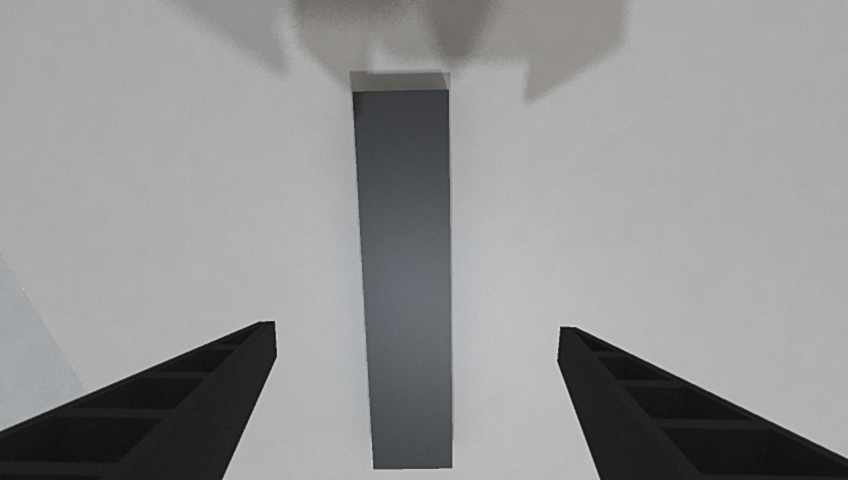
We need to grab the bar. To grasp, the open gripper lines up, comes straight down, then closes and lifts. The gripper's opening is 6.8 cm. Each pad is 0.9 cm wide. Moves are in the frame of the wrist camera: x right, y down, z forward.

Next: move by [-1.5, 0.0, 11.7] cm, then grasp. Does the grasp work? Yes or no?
No
